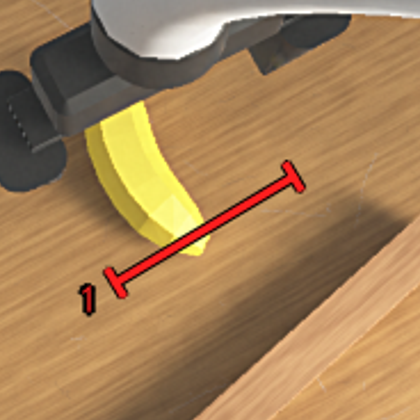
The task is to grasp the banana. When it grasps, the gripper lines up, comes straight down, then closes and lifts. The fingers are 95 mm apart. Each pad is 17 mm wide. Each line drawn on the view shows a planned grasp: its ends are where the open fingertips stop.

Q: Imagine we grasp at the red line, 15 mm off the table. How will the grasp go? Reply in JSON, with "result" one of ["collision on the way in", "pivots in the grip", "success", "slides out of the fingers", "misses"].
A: {"result": "slides out of the fingers"}
